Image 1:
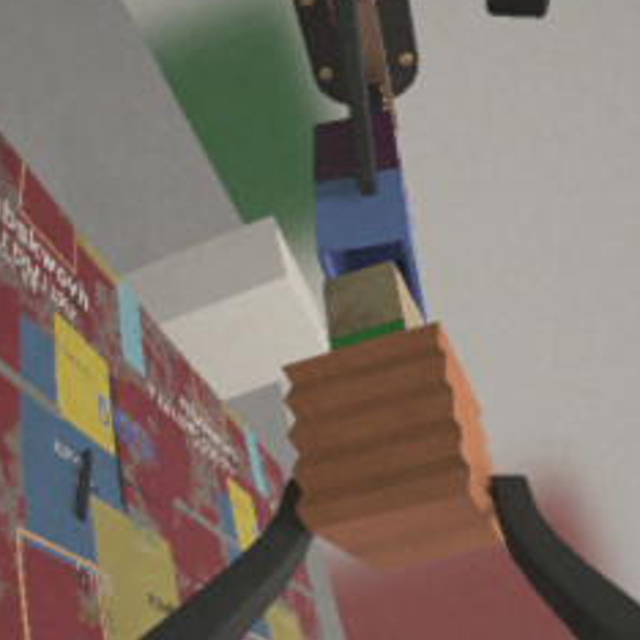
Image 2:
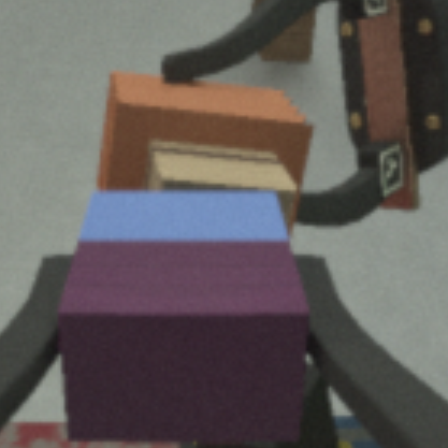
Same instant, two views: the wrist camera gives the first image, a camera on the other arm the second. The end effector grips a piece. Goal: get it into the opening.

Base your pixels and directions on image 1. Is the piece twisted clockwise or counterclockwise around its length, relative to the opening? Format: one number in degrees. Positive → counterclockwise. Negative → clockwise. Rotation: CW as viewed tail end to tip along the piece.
+8
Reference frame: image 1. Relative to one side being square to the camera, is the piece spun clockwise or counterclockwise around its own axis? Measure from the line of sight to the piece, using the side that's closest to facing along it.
Counterclockwise
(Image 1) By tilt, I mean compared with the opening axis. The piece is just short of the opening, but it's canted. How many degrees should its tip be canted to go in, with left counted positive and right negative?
-3°
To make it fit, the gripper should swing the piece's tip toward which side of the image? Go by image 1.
Right
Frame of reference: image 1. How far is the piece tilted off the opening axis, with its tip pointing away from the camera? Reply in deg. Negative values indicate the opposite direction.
-7
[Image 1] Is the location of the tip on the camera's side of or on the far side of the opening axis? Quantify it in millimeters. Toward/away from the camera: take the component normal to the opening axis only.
8.4 mm to the camera's side
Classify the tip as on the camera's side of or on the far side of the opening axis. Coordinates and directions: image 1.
Camera's side
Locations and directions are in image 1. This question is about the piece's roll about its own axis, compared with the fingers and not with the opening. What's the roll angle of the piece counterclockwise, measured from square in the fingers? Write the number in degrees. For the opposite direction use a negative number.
+15
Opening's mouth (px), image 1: x=375, y=291
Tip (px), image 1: x=377, y=302
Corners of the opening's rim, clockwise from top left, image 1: x=328, y=256, x=400, y=243, x=417, y=322, x=353, y=332
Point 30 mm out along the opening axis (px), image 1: x=385, y=391
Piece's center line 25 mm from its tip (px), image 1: x=393, y=399
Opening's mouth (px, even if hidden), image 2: x=183, y=244
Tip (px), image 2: x=224, y=219
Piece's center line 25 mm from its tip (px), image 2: x=205, y=176
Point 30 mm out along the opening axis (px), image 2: x=183, y=192
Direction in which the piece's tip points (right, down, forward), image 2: [0.13, 0.37, -0.92]
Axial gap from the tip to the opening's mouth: 10.8 mm
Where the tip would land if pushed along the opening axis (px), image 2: x=226, y=239
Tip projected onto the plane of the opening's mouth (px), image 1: x=373, y=268
